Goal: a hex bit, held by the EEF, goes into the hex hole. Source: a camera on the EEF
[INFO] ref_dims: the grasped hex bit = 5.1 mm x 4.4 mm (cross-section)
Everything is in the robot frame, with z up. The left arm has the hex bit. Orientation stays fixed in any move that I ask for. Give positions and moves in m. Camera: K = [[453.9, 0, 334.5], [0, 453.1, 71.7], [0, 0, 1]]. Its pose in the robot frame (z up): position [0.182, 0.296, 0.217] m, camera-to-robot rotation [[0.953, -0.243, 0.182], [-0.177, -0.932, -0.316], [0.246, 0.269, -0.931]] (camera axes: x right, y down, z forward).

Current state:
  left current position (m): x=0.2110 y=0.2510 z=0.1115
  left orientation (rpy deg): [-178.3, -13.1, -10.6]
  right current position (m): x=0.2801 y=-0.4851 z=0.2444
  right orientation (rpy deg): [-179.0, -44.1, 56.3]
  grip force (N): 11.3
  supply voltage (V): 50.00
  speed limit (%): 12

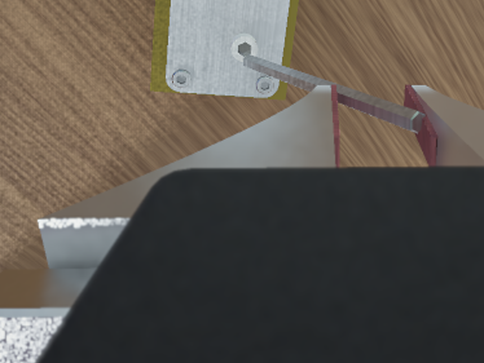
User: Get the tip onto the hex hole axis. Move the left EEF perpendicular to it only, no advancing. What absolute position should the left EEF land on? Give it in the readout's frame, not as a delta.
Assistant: x=0.2108 y=0.2546 z=0.1115
